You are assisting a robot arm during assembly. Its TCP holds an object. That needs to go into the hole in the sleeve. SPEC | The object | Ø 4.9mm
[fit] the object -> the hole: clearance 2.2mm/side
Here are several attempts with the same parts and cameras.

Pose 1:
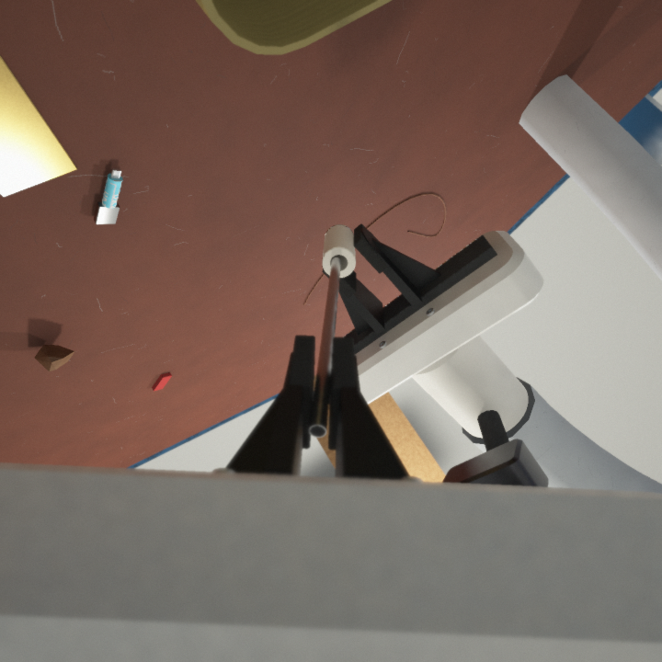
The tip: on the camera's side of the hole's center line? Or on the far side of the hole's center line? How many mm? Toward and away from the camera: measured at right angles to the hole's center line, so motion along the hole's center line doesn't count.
Camera's side, 1 mm
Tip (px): (336, 261)

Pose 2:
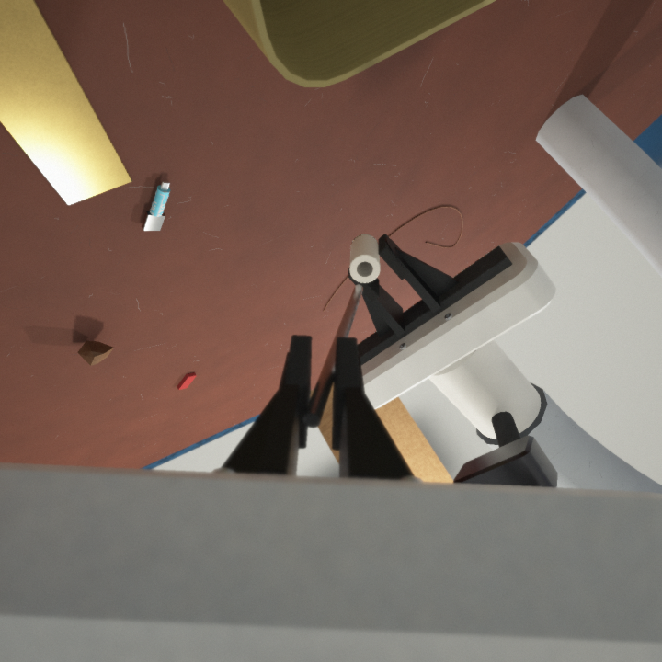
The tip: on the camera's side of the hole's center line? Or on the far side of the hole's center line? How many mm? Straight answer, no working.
Far side, 3 mm
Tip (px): (358, 289)
